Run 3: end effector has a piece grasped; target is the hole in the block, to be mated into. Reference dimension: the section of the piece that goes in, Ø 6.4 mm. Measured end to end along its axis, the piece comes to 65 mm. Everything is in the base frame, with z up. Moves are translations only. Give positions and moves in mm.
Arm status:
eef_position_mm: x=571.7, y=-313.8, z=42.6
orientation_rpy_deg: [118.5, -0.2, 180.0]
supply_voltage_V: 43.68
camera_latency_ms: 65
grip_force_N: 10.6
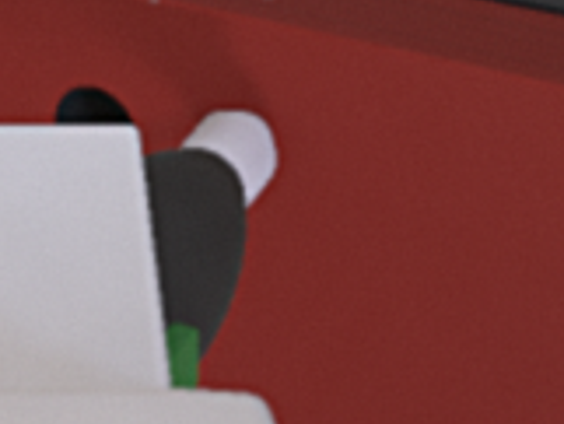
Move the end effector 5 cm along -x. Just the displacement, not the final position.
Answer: x=-50.0, y=0.0, z=0.0
